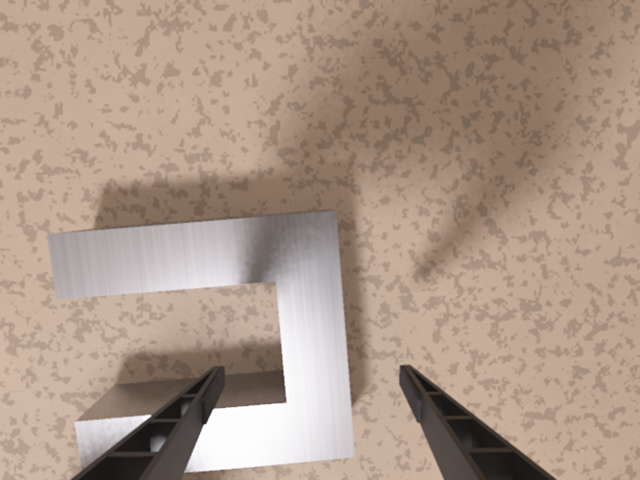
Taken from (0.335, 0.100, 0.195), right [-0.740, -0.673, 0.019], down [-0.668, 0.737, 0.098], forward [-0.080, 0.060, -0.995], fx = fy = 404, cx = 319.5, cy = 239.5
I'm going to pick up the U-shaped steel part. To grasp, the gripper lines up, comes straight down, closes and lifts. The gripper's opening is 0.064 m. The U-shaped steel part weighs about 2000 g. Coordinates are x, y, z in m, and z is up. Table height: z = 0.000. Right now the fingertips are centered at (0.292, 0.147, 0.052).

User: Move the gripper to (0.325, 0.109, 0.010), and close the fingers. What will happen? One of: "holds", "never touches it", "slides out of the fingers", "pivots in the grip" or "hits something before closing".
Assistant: hits something before closing

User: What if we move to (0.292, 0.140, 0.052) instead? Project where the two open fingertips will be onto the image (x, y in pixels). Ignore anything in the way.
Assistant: (238, 361) and (413, 359)

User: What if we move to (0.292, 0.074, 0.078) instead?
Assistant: (374, 235) and (592, 234)

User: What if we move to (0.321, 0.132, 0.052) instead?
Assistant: (192, 293) and (370, 293)

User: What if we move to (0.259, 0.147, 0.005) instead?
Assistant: (296, 377) and (427, 376)
